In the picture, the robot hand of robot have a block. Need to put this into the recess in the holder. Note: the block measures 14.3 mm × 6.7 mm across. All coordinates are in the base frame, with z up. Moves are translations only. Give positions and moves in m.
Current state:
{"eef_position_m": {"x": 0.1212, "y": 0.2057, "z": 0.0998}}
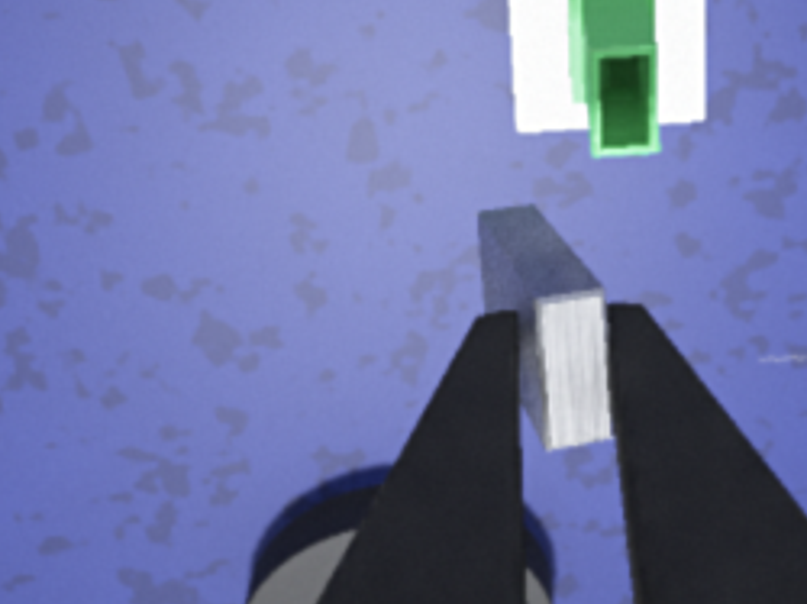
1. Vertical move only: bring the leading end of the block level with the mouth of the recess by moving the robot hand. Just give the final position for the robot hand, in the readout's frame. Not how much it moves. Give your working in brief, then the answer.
Now at {"x": 0.1212, "y": 0.2057, "z": 0.0998}
Move by {"x": 0.0000, "y": 0.0000, "z": -0.0418}
x: 0.1212 + 0.0000 = 0.1212
y: 0.2057 + 0.0000 = 0.2057
z: 0.0998 - 0.0418 = 0.0580
=> {"x": 0.1212, "y": 0.2057, "z": 0.0580}
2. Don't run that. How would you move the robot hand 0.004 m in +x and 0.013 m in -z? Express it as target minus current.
{"x": 0.0040, "y": 0.0000, "z": -0.0130}
